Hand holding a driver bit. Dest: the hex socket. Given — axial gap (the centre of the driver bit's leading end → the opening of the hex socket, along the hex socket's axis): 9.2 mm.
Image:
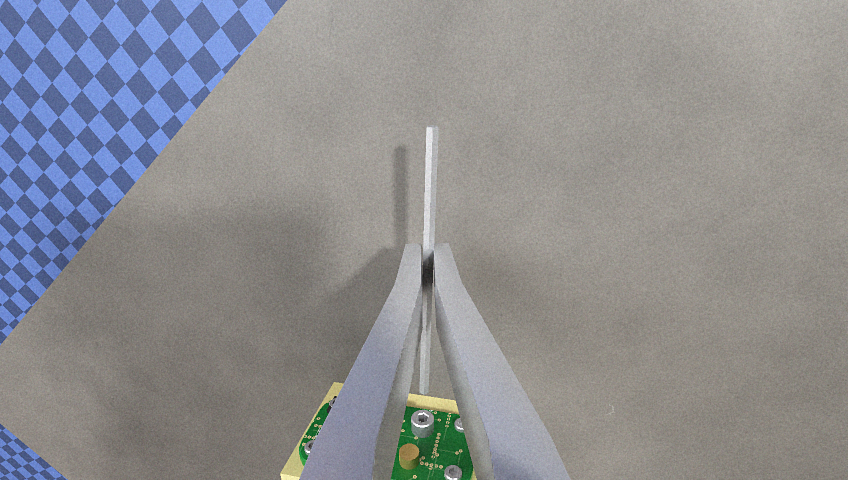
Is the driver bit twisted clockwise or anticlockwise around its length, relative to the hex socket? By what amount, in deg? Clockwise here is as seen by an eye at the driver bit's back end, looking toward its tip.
Hard to tell from this view: probably between 13° clockwise and 17° anticlockwise. A closer look or another angle would help.
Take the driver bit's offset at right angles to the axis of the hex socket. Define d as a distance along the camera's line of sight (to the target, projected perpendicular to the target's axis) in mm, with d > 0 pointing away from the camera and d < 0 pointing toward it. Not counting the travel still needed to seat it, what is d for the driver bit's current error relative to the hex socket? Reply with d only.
2.2
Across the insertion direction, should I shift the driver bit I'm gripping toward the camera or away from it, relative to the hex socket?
I should shift it toward the camera.
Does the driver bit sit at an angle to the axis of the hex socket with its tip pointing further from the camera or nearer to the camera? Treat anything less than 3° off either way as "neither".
neither
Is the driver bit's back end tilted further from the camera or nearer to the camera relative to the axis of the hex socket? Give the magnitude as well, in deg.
Nearer, 1°
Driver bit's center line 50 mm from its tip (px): (428, 254)
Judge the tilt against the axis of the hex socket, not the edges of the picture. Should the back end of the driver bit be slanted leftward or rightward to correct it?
It should be slanted leftward.
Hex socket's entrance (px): (422, 417)
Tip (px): (423, 391)
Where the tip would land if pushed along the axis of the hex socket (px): (424, 412)
